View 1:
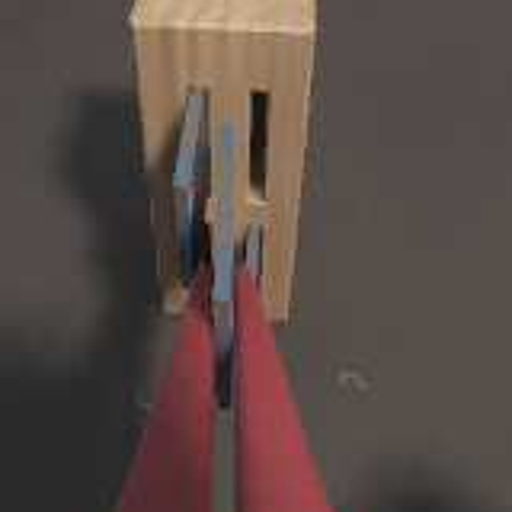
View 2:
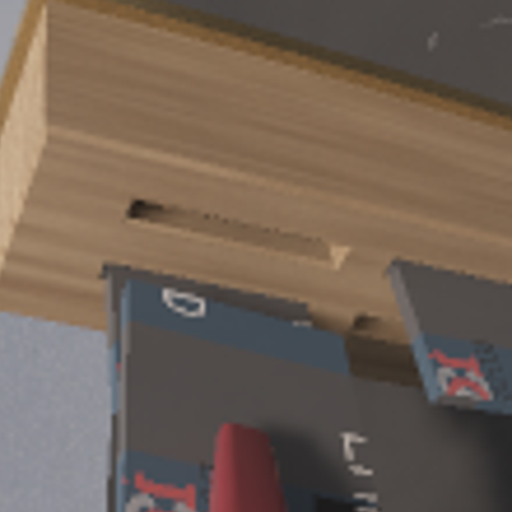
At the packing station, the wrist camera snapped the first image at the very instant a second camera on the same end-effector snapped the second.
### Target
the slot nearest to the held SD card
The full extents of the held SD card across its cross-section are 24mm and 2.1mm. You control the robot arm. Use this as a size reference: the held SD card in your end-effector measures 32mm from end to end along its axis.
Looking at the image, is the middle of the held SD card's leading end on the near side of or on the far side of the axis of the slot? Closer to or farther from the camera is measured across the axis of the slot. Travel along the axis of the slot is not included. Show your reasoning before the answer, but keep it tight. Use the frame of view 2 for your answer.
View 2: leading end at (234, 314), slot at (239, 235)
View 1: leading end at (226, 186), slot at (256, 151)
Let g be the gap along the axis, d the offset away from view 2's camera, and s the offset to the right in view 2
s ≈ -2.0 mm
In view 2 it looks 7.9 mm out along the axis: 0.67 g + 0.74 d + 0.01 s = 7.9
In view 1 it looks -4.1 mm across the axis (right is positive): -0.85 d + 0.53 s = -4.1
Solving: g = 7.9 mm, d = 3.6 mm
Final answer: far side
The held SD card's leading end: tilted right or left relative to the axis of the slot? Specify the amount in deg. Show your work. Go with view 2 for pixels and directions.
Leading end at (234, 314)
10 mm back along its center line: (241, 379)
If it were straight, that would be at (247, 385)
The difference has a component of 5.3 px left
At about 10.24 px/mm, that's 5.3 / 10.24 = 0.5 mm
Its tail end leans asin(0.5 / 10) = 3° that way, so its leading end points right
Final answer: right, 3°
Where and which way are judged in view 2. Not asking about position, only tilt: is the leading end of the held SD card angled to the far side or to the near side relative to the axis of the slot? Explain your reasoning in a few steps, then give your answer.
If it were straight, the held SD card would be seen about 46° from end-on
It's seen about 40° from end-on
Its tail end leans 46 - 40 = 6° to the near side, so its leading end points to the far side
Final answer: far side
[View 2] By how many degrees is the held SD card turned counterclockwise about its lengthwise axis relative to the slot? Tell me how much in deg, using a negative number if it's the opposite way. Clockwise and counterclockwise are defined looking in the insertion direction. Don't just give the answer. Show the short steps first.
Across its leading end, its midline runs from (125, 284) to (337, 341)
Matched to the slot, that would run from (125, 284) to (337, 341)
So it's rolled about 0°
Final answer: 0
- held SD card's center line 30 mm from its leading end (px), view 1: (223, 346)
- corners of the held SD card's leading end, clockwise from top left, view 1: (219, 123), (234, 123), (233, 241), (220, 240)
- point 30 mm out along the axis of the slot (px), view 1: (244, 309)
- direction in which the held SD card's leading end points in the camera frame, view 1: [0.02, -0.57, 0.82]
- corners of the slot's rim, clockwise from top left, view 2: (136, 202), (344, 250), (334, 266), (128, 220)
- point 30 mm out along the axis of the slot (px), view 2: (284, 458)
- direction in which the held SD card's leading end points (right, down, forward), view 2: [-0.06, -0.55, 0.84]
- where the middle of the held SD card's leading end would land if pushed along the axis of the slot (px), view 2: (225, 263)
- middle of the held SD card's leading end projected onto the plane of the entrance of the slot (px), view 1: (230, 150)
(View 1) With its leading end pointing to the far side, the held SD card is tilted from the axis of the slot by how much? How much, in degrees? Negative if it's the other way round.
6
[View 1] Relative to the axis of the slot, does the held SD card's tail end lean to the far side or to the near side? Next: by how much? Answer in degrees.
near side, 6°
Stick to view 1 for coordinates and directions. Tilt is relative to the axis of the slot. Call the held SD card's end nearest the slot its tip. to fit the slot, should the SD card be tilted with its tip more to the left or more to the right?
right
